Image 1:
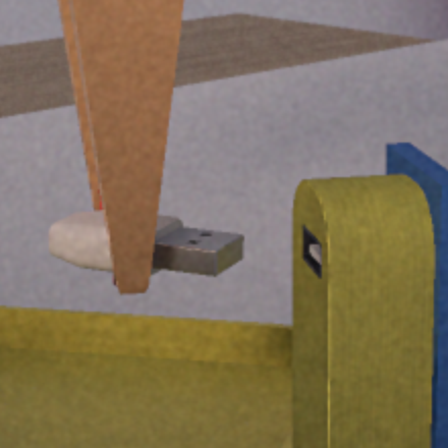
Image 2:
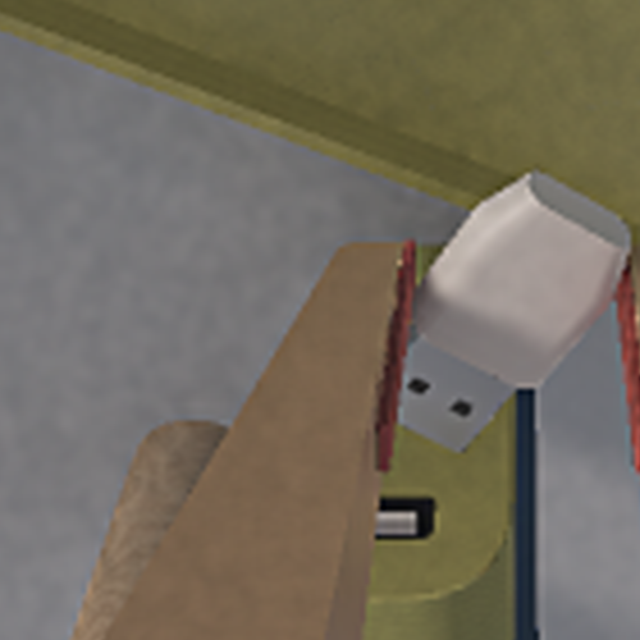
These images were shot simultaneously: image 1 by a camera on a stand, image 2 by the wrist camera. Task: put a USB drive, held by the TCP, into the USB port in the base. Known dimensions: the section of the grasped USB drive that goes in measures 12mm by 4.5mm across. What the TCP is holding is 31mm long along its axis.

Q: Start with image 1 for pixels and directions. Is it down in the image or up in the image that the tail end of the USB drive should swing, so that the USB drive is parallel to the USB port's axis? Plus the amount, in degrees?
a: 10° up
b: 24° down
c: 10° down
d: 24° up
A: c
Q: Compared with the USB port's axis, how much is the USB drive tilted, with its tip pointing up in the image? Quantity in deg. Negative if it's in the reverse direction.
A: -10
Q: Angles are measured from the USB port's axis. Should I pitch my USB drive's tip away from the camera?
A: Yes.
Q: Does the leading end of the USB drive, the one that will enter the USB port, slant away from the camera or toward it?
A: toward
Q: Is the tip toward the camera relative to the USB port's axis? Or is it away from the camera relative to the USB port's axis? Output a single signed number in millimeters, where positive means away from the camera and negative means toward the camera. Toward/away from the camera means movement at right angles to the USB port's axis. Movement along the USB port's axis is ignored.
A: 5
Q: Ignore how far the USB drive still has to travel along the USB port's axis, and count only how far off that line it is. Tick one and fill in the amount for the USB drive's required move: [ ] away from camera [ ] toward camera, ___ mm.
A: Toward camera, 5 mm
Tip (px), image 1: (230, 255)
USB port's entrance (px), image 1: (311, 251)
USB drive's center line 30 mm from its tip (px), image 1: (71, 234)
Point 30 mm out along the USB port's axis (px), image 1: (133, 262)
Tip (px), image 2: (413, 417)
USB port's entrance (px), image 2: (371, 517)
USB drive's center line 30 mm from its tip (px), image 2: (573, 218)
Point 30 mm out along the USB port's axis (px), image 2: (351, 291)
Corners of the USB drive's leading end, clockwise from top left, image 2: (367, 378), (463, 426), (461, 456), (361, 408)
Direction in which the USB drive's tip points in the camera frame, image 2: [-0.55, 0.74, 0.38]
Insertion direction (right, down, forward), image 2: [0.01, 0.90, 0.43]
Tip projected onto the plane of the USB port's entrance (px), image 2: (419, 508)
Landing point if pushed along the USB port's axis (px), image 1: (304, 250)
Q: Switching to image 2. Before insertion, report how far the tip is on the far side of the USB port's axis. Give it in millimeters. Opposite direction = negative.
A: 0
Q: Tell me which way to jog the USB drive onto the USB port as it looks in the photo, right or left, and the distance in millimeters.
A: Left, 5 millimeters
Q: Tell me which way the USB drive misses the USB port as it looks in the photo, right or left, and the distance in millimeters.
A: Right, 5 millimeters
